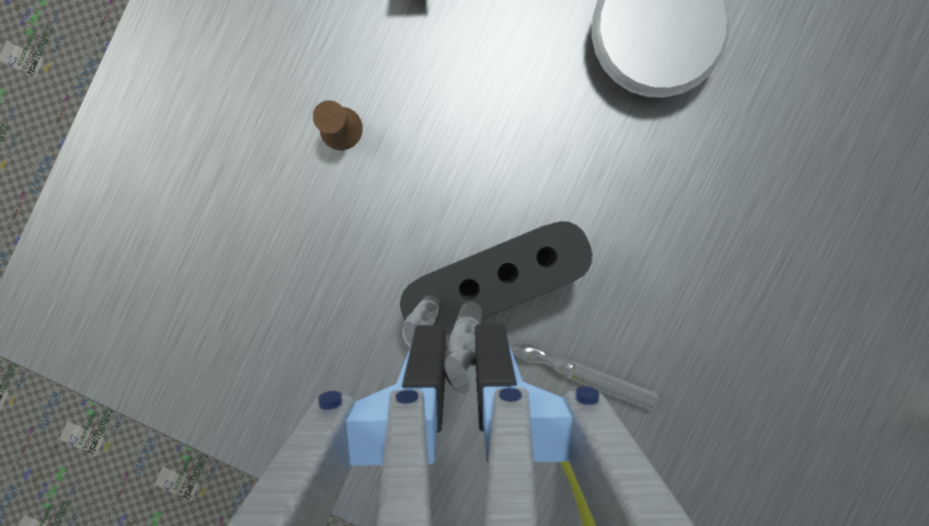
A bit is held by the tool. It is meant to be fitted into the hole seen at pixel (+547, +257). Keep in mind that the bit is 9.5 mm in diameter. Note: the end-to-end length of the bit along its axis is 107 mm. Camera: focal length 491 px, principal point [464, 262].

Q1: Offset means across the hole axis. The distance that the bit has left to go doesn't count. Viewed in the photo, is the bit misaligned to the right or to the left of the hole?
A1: Left
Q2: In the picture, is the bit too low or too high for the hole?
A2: It's too low in the picture.
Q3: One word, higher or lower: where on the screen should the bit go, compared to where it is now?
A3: higher
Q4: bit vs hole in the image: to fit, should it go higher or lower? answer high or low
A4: high
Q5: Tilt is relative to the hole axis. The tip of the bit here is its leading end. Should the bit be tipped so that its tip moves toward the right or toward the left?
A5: Its tip should move toward the left.
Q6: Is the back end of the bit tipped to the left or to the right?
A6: left
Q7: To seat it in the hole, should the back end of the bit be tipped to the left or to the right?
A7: right
